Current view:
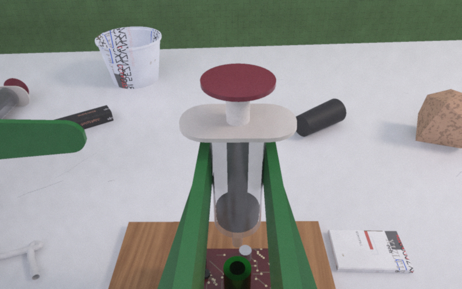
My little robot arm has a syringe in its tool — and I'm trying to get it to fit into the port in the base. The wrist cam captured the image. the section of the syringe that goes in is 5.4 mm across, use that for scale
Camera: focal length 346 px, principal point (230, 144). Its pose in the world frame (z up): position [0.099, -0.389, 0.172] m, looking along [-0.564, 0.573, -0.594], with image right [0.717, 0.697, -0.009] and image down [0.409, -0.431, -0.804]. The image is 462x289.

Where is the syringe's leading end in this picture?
(237, 243)
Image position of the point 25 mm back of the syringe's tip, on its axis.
(237, 204)
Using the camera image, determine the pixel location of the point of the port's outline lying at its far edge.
(237, 260)
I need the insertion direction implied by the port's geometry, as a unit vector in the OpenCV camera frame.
[0.01, 0.80, 0.59]
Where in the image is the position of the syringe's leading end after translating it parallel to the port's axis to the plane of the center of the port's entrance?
(237, 254)
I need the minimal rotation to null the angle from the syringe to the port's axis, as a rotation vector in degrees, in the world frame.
[0, 0, 0]
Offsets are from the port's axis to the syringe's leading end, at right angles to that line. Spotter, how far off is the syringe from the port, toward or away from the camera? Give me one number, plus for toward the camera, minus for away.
-7.1 mm
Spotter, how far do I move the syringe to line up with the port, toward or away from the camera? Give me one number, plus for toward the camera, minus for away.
+7.1 mm
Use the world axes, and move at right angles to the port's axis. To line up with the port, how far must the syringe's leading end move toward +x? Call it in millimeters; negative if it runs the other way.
4.9
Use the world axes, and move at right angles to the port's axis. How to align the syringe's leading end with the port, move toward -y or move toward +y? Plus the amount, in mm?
5.2 mm -y
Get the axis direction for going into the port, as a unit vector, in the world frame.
[0.00, 0.00, -1.00]
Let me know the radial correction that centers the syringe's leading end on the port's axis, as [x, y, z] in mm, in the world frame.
[4.9, -5.2, 0.0]
